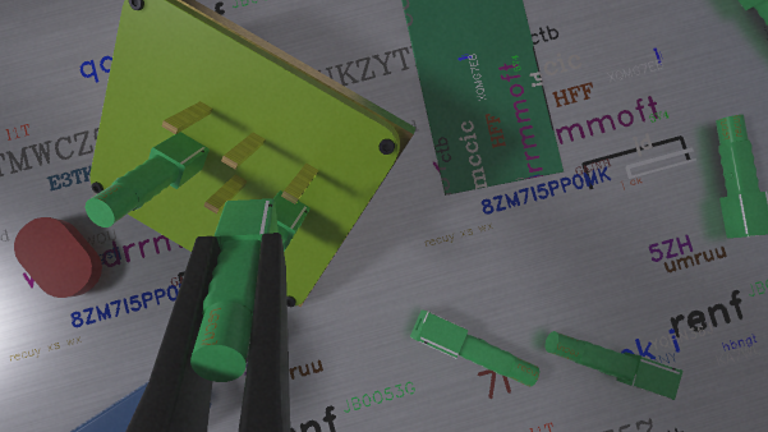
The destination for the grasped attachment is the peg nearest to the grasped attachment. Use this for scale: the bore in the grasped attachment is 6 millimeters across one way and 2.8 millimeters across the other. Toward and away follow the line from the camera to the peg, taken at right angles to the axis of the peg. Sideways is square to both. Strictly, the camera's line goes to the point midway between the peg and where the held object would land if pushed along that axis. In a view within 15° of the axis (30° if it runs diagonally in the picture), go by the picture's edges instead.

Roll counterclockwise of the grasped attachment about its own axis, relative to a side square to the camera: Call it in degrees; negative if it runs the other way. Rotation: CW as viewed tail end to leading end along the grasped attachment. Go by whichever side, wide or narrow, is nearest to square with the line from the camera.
18
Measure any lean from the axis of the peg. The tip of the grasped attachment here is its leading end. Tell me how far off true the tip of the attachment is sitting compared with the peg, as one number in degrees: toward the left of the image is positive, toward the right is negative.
13°
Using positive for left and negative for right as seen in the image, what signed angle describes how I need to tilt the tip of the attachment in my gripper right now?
-13°
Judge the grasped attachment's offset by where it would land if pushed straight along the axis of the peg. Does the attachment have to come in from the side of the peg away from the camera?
No
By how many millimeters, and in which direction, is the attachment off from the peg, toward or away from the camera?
1.1 mm toward the camera
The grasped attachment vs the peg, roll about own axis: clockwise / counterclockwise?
Counterclockwise
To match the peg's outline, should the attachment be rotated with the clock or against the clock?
with
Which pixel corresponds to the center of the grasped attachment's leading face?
(252, 216)
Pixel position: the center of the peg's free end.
(289, 197)
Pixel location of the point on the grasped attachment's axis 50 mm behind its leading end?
(225, 334)
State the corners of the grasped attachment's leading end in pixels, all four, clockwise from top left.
(225, 200), (274, 197), (278, 231), (230, 233)
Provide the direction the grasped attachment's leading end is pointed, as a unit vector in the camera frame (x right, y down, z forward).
[0.03, -0.52, 0.85]
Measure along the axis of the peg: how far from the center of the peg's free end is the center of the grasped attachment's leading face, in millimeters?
23.4 mm
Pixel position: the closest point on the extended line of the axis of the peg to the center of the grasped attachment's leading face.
(264, 230)
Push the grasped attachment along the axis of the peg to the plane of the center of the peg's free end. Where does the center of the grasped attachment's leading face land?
(278, 185)
